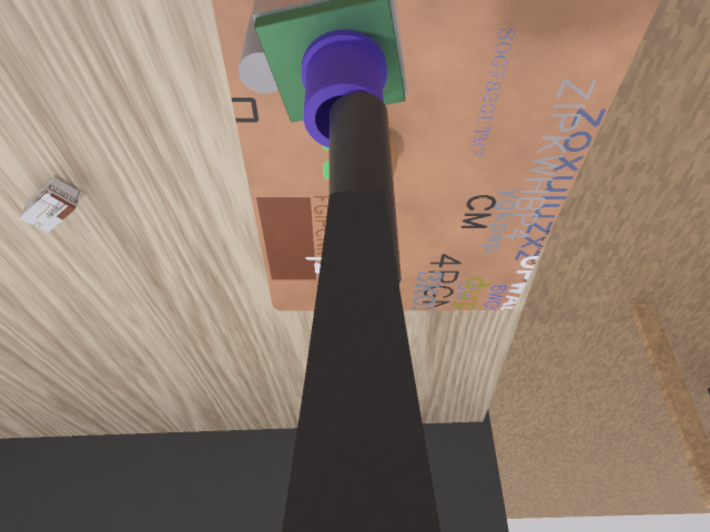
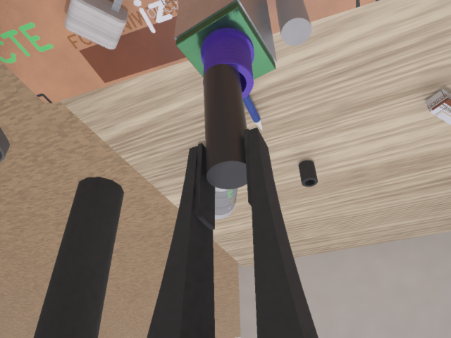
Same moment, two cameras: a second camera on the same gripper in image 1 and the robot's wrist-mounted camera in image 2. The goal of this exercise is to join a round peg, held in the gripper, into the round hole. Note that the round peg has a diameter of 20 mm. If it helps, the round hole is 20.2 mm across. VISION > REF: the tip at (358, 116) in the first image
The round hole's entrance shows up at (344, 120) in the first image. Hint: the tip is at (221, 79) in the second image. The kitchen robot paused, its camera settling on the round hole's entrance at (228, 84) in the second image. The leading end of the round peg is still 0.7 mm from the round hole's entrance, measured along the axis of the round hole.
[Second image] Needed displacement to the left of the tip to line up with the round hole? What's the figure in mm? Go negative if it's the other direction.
-3.6

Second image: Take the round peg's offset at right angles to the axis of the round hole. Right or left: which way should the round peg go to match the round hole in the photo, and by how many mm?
Right, 3.6 mm

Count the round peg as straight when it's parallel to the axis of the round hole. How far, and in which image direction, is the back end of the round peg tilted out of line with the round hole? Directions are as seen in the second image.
2.8° to the right

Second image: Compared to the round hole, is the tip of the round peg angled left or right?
Left.

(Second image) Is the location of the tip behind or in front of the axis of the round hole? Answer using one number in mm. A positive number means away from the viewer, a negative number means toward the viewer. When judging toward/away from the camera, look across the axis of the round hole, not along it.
-4.0

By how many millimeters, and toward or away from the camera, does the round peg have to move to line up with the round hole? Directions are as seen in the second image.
4.0 mm away from the camera.

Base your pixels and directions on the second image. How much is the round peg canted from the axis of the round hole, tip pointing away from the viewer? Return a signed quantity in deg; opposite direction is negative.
1.4
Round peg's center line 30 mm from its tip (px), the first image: (361, 182)
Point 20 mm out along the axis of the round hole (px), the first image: (344, 159)
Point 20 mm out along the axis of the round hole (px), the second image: (229, 109)
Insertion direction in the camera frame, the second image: [-0.01, -0.80, 0.60]
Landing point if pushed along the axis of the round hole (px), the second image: (221, 78)
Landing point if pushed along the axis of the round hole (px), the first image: (358, 114)

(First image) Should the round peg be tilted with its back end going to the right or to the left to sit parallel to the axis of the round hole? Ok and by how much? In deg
Left, 0.4°
